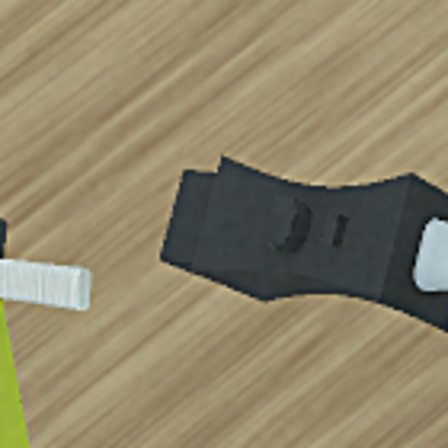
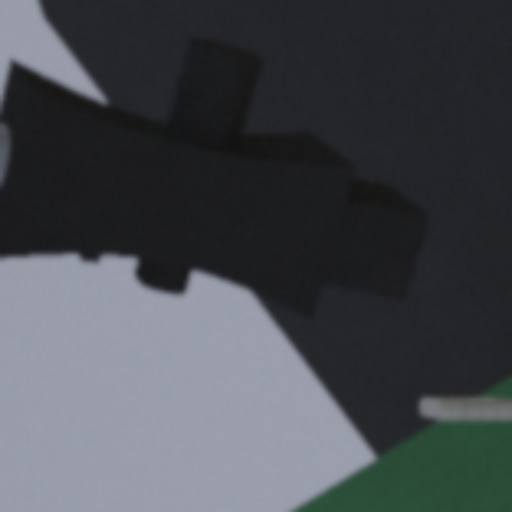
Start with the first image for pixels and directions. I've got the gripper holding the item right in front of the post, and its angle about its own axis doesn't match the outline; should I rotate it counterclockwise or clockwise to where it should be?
Rotate it 17.0° counterclockwise.

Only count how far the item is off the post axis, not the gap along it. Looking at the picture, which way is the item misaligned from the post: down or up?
Up

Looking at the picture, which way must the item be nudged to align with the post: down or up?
Down

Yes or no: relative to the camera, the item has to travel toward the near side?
Yes

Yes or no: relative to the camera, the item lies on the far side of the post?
Yes

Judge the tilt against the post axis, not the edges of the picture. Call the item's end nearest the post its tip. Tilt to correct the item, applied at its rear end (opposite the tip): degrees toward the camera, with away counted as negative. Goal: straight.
8.7°

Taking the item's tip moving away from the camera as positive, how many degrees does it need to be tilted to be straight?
8.7°

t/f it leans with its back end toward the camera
false

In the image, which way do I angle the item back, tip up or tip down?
Tip down

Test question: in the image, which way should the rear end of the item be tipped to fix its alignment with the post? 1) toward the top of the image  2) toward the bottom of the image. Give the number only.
1
